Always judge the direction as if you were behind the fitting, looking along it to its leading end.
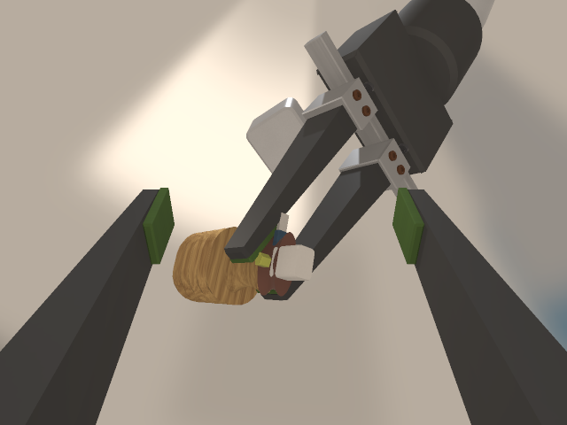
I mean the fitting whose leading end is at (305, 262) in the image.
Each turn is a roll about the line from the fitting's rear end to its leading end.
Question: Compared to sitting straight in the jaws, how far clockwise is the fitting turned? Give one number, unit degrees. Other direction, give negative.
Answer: +31
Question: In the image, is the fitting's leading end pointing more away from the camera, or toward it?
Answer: toward
